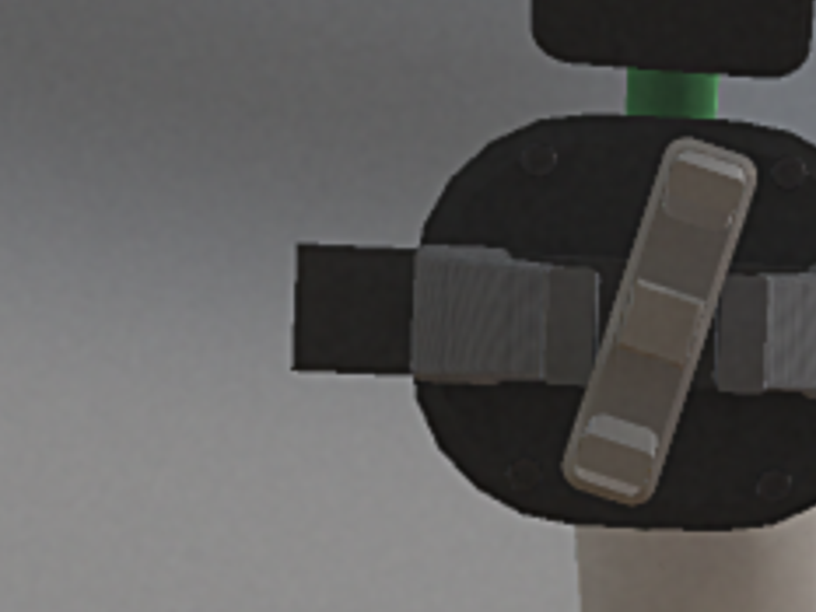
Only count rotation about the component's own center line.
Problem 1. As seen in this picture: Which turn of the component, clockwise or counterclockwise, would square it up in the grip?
counterclockwise
